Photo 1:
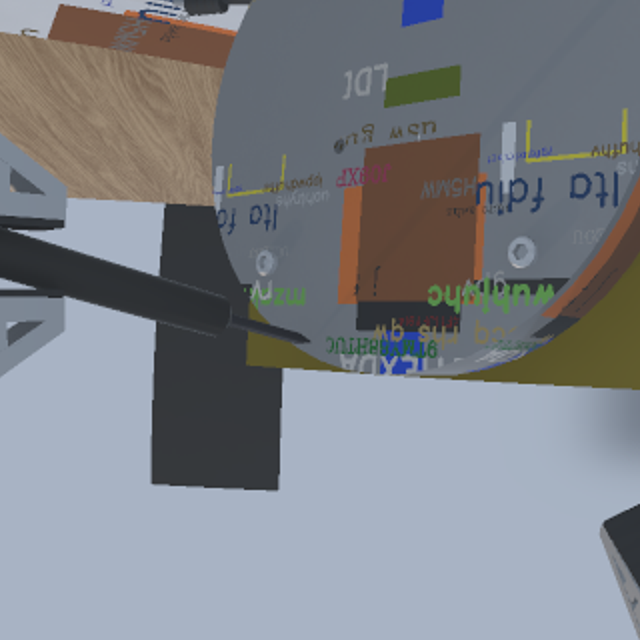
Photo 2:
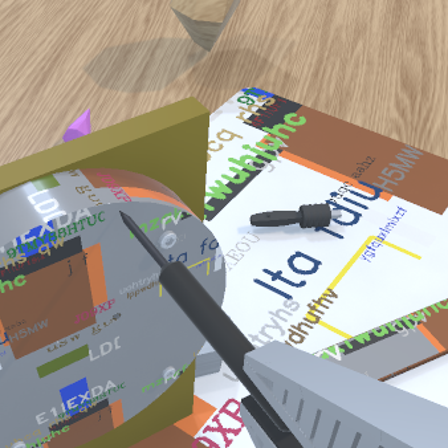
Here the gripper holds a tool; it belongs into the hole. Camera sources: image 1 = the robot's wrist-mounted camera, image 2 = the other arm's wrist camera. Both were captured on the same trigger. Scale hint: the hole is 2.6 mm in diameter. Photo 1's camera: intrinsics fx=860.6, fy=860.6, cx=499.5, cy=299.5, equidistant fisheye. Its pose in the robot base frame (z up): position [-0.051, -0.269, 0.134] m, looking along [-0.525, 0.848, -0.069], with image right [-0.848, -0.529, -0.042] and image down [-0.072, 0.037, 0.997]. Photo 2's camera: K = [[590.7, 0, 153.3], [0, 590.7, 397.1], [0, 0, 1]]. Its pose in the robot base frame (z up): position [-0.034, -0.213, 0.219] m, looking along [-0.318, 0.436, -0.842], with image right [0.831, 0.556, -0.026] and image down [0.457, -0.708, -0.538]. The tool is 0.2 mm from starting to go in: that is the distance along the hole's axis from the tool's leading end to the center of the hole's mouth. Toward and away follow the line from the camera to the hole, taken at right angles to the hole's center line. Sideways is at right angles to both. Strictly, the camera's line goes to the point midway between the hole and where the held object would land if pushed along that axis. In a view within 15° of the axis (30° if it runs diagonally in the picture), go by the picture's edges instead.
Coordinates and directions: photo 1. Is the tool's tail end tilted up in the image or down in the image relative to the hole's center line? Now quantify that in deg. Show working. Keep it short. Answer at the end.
Tip at [310, 341]
50 mm back along its center line: [38, 264]
If it were straight, that would be at [42, 323]
The difference has a component of 53.5 px up in the image
At about 7.69 px/mm, that's 53.5 / 7.69 = 7.0 mm
Its tail end leans asin(7.0 / 50) = 8° that way, so its tip points down in the image
Answer: up, 8°
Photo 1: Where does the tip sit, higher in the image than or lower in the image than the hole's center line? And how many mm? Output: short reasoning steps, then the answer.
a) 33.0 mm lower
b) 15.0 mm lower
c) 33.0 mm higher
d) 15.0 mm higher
Tip at [310, 341], hole at [339, 146]
Gap along the axis ≈ 0.2 mm
Pushed straight in, it lands at [311, 342]
Its miss has a component of 198.2 px down in the image
Scale that way ≈ 6.0 px/mm
Offset = 198.2 / 6.0 = 33.0 mm
Answer: a
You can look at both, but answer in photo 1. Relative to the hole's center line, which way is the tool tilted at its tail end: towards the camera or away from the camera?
away
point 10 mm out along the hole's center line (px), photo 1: [297, 133]
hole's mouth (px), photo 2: [116, 316]
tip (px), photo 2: [119, 211]
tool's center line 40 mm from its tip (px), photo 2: [231, 345]
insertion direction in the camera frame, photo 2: [-0.51, -0.72, 0.48]
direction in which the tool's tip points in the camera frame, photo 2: [-0.57, -0.76, 0.32]
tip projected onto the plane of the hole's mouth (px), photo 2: [119, 210]
